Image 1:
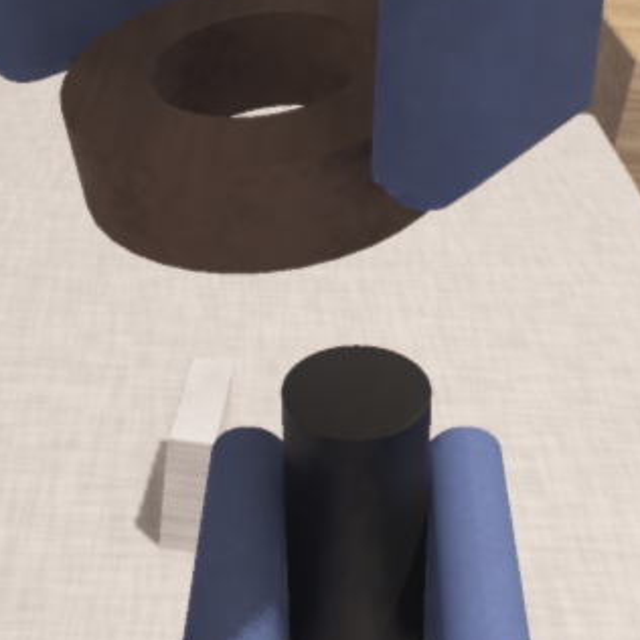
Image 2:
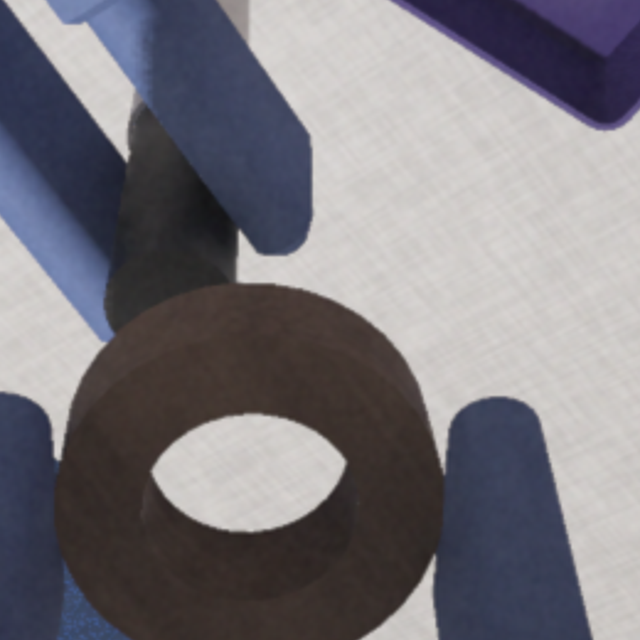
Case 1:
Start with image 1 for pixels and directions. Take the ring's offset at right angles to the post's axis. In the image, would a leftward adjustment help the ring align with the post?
No
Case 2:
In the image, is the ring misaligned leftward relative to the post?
Yes
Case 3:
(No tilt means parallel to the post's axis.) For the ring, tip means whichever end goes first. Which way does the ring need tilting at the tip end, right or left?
Left
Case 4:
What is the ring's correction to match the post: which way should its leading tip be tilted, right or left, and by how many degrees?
Left, 5.8 degrees
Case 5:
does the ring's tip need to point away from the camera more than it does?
no
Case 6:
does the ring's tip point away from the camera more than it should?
yes
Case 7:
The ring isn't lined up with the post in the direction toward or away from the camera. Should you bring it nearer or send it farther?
Nearer
